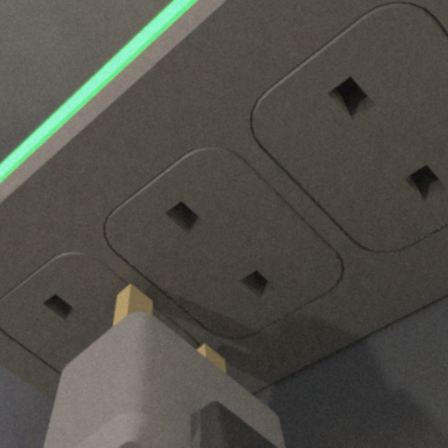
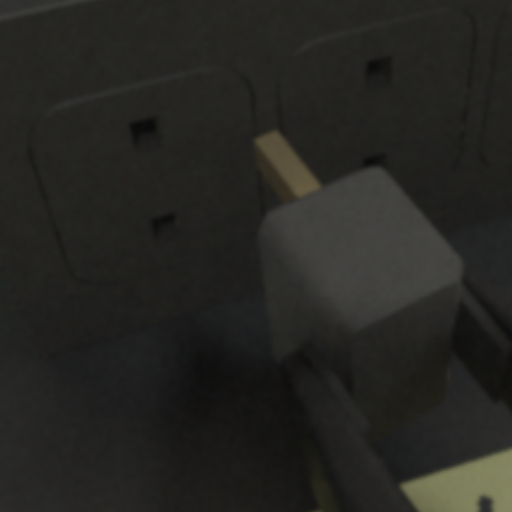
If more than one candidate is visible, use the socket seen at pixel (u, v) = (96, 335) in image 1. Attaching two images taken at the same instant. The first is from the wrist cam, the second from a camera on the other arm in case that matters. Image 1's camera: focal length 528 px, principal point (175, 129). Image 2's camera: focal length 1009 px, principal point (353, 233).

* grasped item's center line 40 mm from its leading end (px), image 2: (399, 367)
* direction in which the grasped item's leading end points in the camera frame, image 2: [-0.52, -0.66, 0.55]
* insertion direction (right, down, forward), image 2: [-0.37, -0.72, 0.59]
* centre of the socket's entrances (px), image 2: (157, 184)

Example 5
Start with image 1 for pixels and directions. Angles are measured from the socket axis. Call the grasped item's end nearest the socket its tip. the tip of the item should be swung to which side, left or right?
right

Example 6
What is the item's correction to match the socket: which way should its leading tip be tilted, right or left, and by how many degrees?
Right, 4.9 degrees

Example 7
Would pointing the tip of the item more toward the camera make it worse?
No

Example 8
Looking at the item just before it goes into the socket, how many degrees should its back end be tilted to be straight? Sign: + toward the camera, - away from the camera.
-8.0°
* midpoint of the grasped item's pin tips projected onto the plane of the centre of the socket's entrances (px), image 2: (265, 183)
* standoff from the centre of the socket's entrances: 2 mm
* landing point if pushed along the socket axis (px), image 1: (173, 317)
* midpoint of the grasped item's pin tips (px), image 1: (172, 326)

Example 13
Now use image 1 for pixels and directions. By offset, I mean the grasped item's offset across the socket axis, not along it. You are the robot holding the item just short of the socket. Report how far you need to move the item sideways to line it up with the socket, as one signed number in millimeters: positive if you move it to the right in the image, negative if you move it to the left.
-16 mm
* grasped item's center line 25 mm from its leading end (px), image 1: (173, 429)

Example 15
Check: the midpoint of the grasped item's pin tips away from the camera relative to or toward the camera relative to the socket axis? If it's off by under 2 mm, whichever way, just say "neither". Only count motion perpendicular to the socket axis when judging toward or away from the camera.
toward

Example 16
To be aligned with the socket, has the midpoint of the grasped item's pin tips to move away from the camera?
yes
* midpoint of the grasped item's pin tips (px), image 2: (270, 193)
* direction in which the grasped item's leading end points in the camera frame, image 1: [-0.01, -0.35, 0.94]

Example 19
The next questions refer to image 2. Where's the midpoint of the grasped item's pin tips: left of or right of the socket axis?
right

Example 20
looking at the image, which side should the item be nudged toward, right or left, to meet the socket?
left
